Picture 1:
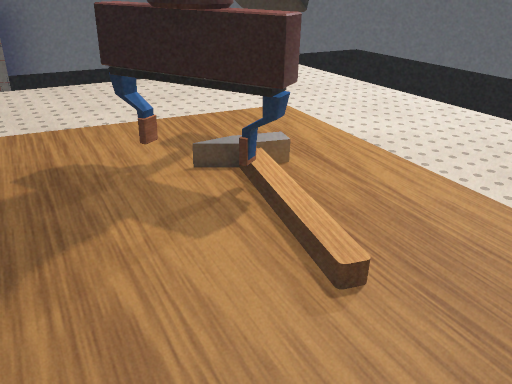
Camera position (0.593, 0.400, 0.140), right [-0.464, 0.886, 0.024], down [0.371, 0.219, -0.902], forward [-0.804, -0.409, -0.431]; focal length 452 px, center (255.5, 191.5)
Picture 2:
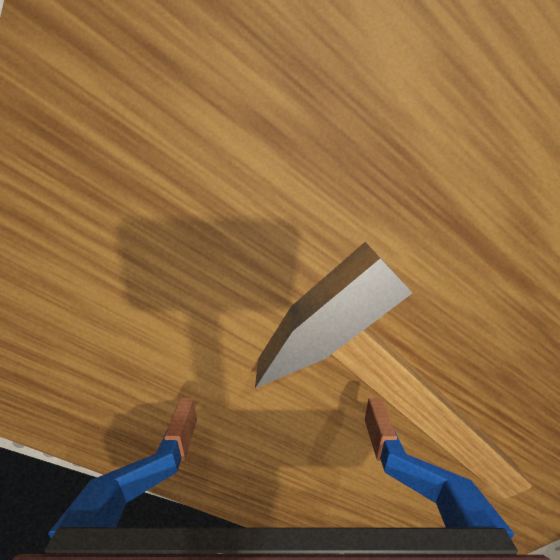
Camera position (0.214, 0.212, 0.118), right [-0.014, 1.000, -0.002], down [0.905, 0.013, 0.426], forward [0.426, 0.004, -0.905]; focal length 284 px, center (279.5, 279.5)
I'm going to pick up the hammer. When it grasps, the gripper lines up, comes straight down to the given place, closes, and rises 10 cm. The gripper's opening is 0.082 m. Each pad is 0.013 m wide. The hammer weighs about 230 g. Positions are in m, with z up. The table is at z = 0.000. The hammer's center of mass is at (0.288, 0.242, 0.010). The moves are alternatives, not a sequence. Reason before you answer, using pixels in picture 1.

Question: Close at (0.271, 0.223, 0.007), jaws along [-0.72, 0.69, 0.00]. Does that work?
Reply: Open fingertips: (196, 152) and (287, 143)
Their height above the table: 0.007 m
Way in: clear.
The fingers overlap it by 0.014 m from their tips.
They meet a corner or a slope.
That's too steep for friction to hold.
Answer: No.

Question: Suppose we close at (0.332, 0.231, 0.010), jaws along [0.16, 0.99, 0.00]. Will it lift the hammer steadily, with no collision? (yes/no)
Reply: Open fingertips: (173, 157) and (256, 185)
Their height above the table: 0.010 m
Way in: a finger hits the hammer at (263, 176).
Answer: no

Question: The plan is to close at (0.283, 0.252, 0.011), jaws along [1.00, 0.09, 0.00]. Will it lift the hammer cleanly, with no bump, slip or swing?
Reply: Open fingertips: (246, 171) and (283, 139)
Their height above the table: 0.011 m
Way in: clear.
The fingers overlap it by 0.009 m from their tips.
Width at the pads: 0.070 m
Once gripped, the pads press on it about 15° from head-on.
Weight: about 230 g
Center of mass: (253, 155), 0.011 m horizontally from the middle of where it's gripped
The pads can hold that.
Answer: Yes.
